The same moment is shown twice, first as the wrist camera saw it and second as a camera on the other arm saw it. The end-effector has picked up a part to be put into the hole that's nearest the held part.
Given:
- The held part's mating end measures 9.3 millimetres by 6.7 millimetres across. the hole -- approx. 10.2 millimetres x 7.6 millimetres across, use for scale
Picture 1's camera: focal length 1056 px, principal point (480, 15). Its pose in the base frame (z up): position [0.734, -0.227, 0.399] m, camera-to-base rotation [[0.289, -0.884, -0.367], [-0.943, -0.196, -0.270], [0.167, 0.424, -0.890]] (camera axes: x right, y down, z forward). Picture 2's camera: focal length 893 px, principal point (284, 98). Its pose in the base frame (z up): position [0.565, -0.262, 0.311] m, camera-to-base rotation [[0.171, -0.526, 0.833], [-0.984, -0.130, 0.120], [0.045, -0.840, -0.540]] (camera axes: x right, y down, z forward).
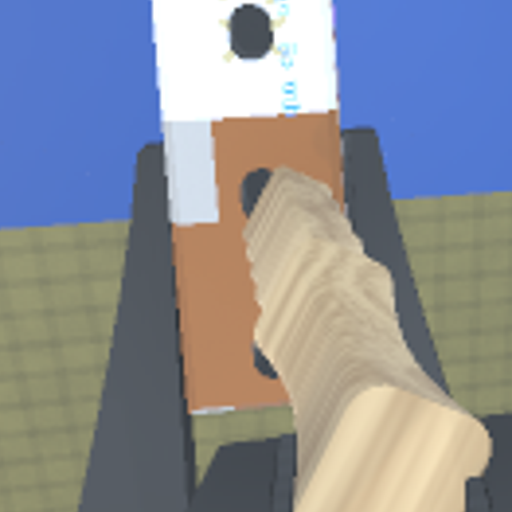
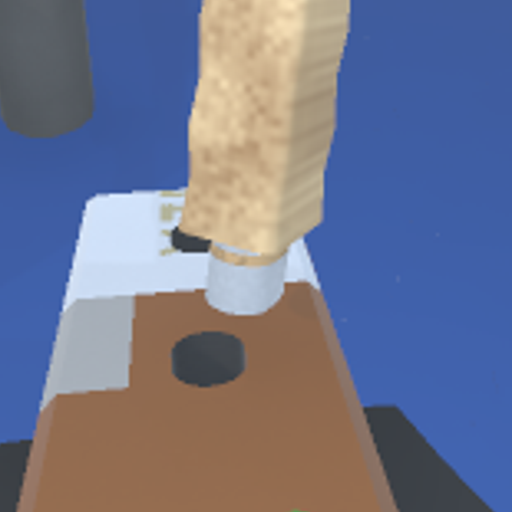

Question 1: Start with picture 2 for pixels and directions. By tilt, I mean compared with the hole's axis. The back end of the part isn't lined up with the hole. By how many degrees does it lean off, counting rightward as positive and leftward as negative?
+9°
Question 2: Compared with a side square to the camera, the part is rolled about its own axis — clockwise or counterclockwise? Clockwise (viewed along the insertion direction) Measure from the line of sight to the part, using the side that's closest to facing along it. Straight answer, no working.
clockwise
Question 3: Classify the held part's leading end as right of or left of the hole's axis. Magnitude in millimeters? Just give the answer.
3.9 mm right
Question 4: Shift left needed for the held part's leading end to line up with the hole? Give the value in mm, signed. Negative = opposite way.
3.9
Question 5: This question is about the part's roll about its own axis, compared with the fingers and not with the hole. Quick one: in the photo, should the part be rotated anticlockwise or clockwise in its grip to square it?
It should be rotated anticlockwise in its grip.
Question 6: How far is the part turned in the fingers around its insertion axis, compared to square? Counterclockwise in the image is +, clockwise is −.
-31°
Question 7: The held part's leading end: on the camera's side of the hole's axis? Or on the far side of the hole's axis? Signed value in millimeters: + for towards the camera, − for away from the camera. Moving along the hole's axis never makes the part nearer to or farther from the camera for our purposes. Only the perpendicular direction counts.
-0.9
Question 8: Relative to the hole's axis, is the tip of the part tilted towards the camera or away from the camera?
towards
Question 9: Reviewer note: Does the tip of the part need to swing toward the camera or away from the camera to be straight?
The tip needs to swing 3° away from the camera.
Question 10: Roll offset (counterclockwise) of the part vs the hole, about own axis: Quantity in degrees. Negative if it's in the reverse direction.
-31
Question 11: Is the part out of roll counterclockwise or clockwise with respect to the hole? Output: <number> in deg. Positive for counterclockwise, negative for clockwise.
-31
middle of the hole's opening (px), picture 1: (262, 196)
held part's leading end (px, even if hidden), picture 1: (283, 201)
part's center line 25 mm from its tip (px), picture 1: (299, 243)
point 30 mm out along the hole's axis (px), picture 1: (247, 258)
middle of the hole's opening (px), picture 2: (208, 357)
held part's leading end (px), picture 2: (244, 296)
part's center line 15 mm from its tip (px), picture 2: (261, 154)
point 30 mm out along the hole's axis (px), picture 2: (193, 73)
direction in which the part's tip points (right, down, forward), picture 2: [-0.12, 0.97, 0.21]
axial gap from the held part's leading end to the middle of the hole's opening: 6.2 mm
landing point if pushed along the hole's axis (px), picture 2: (246, 350)
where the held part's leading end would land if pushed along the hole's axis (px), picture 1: (284, 190)
